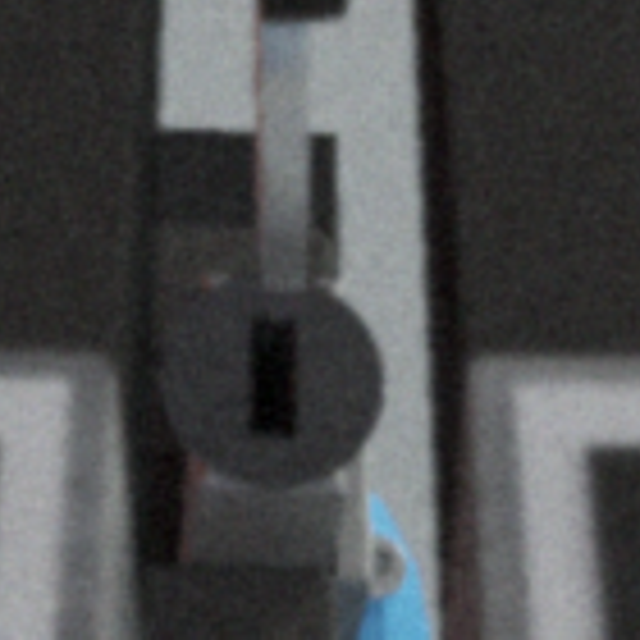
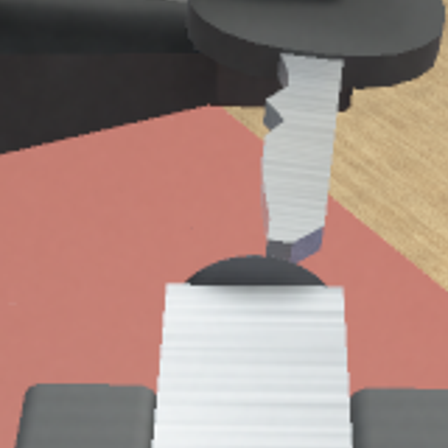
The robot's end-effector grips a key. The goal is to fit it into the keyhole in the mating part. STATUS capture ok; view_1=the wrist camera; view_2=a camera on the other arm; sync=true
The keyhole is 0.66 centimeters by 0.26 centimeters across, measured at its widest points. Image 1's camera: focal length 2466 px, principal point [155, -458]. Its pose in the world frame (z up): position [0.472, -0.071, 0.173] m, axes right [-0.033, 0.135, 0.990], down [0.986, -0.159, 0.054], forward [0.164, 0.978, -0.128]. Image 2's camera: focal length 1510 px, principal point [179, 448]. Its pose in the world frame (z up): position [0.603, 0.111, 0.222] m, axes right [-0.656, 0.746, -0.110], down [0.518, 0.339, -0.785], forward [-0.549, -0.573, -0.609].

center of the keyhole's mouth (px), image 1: [272, 377]
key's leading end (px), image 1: [283, 275]
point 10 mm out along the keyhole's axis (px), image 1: [283, 295]
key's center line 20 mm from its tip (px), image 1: [281, 45]
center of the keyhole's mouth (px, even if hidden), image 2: [254, 327]
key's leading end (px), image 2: [278, 253]
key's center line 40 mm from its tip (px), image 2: [313, 28]
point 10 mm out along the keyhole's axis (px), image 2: [255, 244]
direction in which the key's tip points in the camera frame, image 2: [-0.13, 0.62, -0.77]
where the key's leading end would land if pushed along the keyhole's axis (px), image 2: [278, 327]
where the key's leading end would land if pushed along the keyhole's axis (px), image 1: [274, 347]
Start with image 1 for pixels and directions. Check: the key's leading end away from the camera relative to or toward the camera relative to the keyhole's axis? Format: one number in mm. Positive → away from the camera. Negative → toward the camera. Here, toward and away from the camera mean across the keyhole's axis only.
+1.7
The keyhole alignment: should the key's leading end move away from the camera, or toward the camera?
toward
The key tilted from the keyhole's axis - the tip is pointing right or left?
right
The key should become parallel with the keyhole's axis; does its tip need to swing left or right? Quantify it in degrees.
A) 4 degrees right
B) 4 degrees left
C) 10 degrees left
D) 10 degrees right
B
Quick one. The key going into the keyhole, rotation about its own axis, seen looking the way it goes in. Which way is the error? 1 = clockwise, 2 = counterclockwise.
2
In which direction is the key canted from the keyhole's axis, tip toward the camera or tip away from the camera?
toward
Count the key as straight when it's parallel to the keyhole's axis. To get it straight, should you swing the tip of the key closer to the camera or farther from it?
farther
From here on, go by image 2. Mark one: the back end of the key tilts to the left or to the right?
right
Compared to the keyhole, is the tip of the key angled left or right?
Left.
